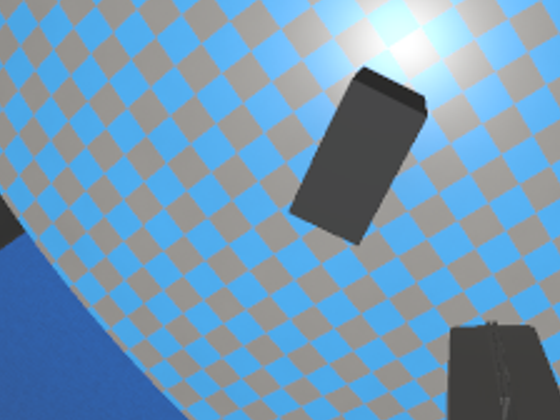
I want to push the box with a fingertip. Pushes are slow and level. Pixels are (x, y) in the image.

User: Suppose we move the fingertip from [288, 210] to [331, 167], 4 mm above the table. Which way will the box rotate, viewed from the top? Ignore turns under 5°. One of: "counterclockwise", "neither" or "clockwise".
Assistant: neither
